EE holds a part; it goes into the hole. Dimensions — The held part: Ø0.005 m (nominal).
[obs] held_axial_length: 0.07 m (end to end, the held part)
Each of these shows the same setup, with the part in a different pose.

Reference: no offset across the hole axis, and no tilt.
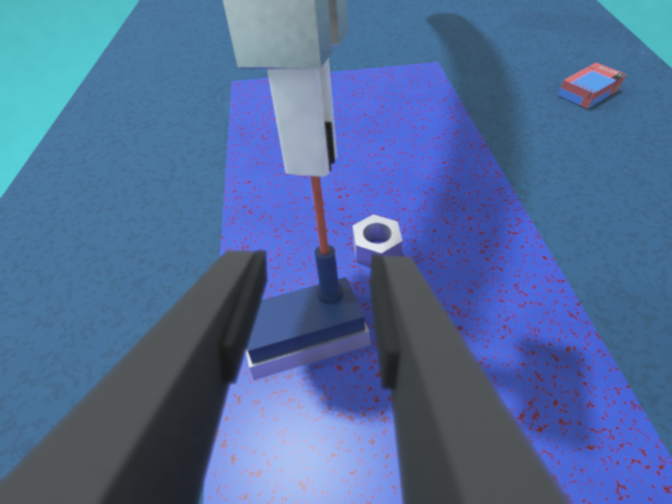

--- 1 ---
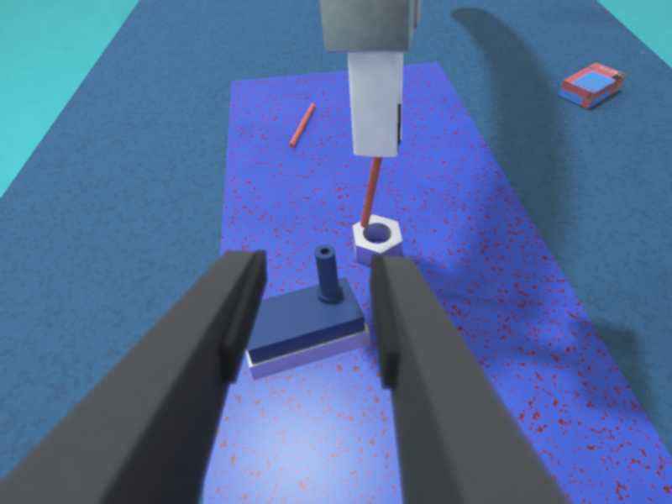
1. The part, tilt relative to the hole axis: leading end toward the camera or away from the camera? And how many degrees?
Away, 7°

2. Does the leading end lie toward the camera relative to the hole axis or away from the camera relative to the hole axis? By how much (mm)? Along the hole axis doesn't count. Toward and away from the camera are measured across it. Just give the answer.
Away, 19 mm
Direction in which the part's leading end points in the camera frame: [-0.10, 0.67, 0.74]

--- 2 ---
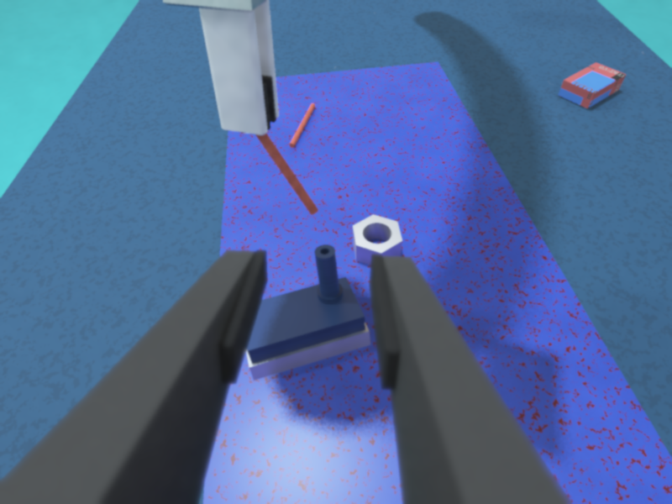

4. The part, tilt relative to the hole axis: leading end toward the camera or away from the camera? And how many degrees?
Toward, 7°
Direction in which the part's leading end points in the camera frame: [0.49, 0.70, 0.52]
